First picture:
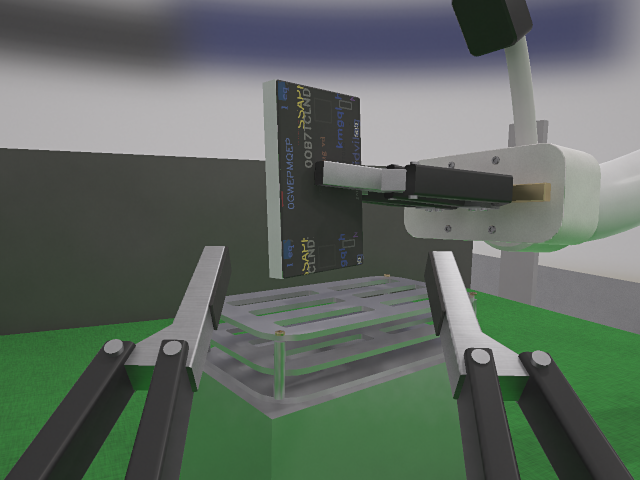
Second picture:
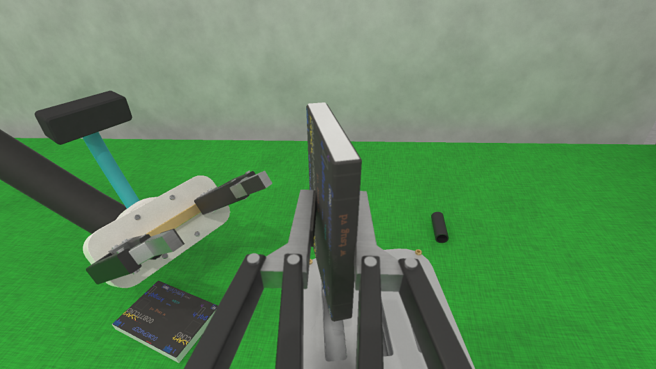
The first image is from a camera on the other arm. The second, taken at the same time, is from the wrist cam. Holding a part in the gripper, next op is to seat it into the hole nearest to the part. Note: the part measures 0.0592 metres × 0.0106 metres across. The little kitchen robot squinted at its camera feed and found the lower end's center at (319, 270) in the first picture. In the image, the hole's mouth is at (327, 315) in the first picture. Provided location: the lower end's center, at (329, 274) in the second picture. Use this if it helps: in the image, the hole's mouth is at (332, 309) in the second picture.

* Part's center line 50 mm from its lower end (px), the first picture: (317, 169)
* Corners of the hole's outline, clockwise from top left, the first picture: (271, 322), (362, 305), (376, 309), (285, 327)
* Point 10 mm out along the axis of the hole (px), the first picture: (327, 296)
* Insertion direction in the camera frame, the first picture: [-0.02, 0.99, 0.11]
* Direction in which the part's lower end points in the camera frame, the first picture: [0.03, 1.00, 0.08]
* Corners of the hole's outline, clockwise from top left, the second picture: (320, 270), (337, 268), (347, 359), (325, 361)
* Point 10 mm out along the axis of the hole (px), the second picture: (331, 298)
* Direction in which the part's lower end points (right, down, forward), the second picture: [0.00, 0.84, 0.55]
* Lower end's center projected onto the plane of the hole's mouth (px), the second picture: (331, 301)
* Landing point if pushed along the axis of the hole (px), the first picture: (318, 317)
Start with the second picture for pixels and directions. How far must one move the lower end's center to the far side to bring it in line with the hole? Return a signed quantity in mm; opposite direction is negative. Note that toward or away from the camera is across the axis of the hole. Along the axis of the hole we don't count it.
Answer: -5.4
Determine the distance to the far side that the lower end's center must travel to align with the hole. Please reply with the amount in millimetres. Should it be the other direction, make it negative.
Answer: -5.4
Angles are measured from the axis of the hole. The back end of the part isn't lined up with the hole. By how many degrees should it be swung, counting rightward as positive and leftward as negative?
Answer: -3°
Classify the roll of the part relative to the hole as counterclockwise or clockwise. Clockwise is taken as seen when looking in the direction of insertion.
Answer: Counterclockwise
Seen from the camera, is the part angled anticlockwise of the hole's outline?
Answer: Yes
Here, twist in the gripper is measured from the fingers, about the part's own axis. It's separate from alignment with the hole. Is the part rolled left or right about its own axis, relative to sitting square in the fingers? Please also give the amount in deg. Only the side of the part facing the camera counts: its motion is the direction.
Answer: Right, 14°
